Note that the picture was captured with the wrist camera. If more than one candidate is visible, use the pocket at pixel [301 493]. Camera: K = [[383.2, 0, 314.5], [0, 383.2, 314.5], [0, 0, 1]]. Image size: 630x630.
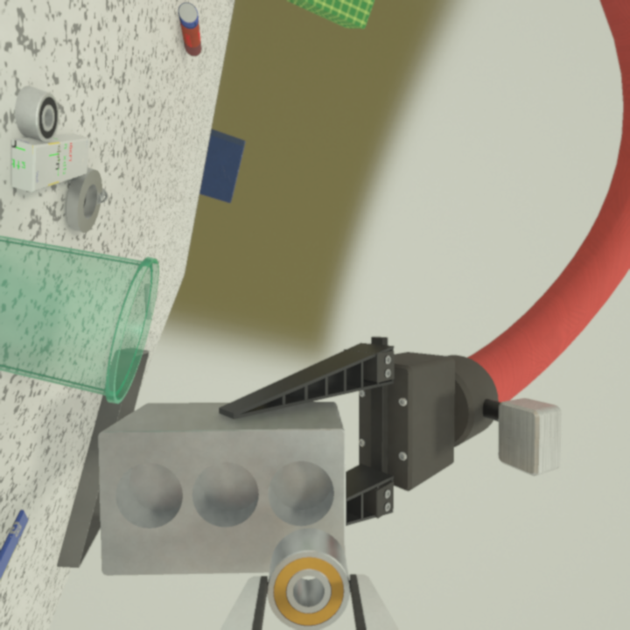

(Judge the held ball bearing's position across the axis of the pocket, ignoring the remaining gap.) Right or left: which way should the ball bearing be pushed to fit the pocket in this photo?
It should be pushed to the left.

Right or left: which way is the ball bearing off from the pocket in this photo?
It's off to the right.

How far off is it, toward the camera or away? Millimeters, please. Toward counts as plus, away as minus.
-13.6 mm
